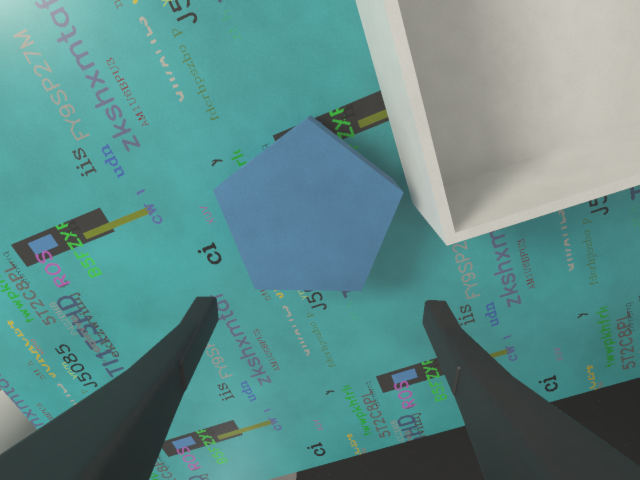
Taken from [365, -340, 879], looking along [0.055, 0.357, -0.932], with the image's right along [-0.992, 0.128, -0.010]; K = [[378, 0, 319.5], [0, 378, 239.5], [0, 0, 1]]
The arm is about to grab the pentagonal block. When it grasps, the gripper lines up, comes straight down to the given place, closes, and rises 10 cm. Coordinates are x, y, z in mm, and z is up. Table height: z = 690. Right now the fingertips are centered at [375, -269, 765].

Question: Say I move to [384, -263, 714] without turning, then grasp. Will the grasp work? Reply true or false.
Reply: true

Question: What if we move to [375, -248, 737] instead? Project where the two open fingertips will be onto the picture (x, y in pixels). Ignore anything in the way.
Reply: [245, 317] and [409, 319]

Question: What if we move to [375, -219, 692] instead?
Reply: [270, 316] and [395, 318]

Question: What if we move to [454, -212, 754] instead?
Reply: [79, 426] and [241, 428]

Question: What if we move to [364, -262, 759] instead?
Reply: [256, 314] and [450, 317]

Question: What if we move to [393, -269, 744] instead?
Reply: [188, 285] and [366, 288]

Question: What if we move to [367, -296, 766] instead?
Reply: [225, 237] and [448, 240]

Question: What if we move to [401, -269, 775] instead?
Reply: [133, 333] and [351, 336]

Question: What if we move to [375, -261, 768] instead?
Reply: [221, 334] and [426, 338]
